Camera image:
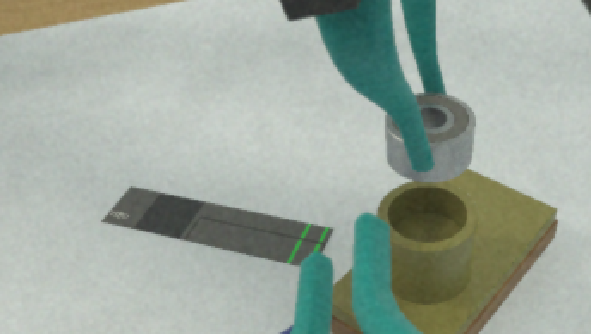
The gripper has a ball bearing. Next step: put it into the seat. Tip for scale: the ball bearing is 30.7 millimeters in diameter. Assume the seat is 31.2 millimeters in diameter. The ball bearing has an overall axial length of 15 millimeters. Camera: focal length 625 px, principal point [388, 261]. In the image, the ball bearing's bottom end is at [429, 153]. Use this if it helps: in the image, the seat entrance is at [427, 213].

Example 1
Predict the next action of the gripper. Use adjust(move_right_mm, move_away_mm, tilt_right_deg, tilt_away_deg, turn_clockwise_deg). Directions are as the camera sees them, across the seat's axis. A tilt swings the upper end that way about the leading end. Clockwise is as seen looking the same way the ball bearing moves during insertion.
adjust(0.1, -0.2, 0, 0, 0)
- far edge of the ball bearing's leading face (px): [429, 127]
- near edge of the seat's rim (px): [426, 242]
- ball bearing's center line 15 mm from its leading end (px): [430, 118]
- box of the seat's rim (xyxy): [387, 186, 467, 242]
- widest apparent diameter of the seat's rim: 80 px
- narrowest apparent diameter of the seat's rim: 56 px
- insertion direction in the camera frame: [0.03, 0.66, 0.75]
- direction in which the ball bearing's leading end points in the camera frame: [0.02, 0.66, 0.75]
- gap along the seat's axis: 29.4 mm
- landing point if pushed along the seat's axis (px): [427, 213]
